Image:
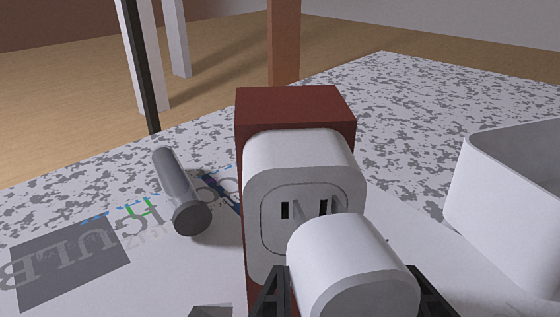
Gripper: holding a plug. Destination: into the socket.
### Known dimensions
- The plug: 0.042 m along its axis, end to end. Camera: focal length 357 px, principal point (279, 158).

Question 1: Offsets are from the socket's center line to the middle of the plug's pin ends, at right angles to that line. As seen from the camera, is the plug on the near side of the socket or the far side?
near
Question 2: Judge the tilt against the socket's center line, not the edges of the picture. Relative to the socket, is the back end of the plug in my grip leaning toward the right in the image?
Yes
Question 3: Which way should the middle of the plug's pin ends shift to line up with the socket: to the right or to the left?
left
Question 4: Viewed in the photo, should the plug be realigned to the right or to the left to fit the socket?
Left
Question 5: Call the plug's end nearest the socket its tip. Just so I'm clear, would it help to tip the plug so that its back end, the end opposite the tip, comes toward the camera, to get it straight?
No
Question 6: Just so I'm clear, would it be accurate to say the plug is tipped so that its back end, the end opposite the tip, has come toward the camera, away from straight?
Yes
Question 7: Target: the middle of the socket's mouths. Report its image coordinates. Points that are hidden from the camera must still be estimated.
(303, 221)
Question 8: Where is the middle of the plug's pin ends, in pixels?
(313, 218)
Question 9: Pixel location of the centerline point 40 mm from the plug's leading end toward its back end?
(364, 315)
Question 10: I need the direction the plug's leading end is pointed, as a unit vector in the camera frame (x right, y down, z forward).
[-0.20, -0.39, 0.90]
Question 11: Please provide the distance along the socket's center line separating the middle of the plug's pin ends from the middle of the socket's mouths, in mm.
3 mm
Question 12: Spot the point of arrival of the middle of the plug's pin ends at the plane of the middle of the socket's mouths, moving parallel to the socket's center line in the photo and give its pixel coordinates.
(312, 212)
